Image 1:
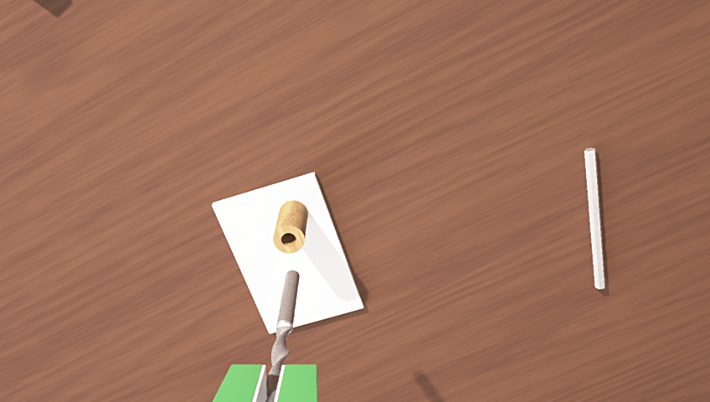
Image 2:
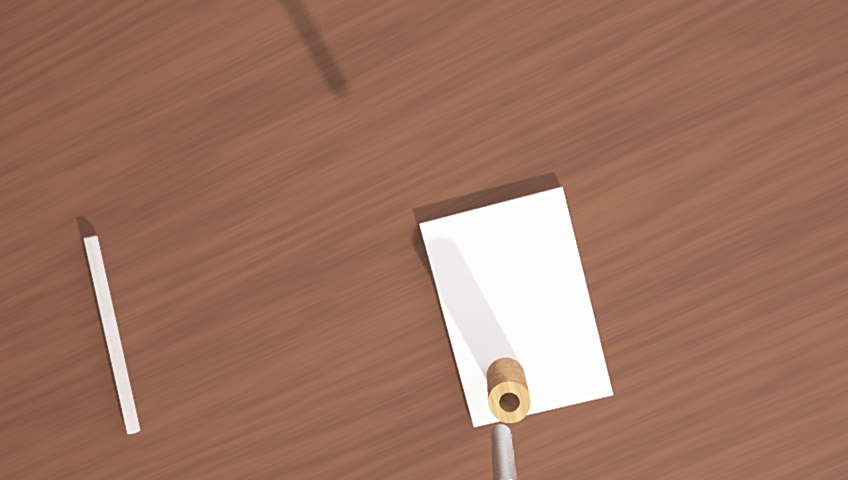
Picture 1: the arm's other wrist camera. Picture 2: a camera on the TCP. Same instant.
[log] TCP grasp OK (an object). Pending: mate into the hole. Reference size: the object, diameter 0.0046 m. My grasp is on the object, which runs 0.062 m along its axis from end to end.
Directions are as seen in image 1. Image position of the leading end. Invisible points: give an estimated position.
x=292, y=275
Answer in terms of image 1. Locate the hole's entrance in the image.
x=288, y=239
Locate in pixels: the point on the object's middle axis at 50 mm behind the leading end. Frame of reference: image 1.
x=275, y=383
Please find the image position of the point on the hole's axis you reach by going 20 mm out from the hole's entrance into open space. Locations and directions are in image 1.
x=283, y=269
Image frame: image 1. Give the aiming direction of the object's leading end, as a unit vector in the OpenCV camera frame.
[-0.01, -0.40, 0.91]
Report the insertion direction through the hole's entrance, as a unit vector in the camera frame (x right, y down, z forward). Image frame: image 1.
[-0.01, -0.40, 0.91]
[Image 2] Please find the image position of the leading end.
x=500, y=433
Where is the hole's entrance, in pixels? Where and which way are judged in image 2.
x=509, y=402
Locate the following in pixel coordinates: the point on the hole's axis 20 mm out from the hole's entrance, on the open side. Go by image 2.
x=513, y=433
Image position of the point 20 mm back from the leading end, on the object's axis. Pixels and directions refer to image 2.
x=504, y=472
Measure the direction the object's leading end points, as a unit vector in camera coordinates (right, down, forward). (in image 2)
[0.06, -0.14, 0.99]
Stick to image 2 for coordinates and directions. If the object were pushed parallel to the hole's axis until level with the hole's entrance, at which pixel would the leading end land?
x=497, y=398
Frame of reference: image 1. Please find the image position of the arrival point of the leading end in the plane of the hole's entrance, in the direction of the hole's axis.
x=297, y=241
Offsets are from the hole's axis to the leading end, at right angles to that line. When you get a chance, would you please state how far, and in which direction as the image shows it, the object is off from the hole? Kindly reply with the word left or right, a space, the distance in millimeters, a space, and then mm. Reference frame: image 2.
left 3 mm
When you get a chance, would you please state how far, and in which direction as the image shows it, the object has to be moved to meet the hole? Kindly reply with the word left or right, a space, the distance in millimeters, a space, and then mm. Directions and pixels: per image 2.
right 3 mm
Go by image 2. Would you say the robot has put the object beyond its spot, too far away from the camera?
No
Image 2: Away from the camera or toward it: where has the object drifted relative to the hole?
Toward it
